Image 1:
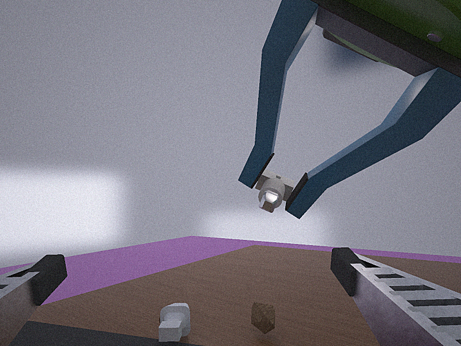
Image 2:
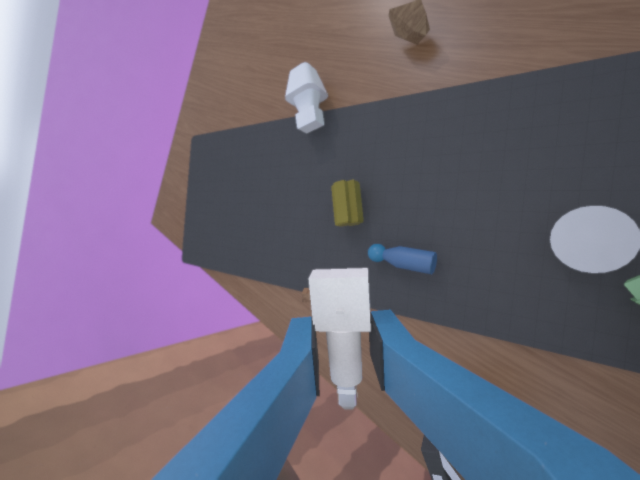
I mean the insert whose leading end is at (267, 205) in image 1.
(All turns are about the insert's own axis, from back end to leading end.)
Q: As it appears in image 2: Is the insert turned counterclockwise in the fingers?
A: No
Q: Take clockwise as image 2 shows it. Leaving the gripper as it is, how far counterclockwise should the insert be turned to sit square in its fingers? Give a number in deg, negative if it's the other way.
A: 10
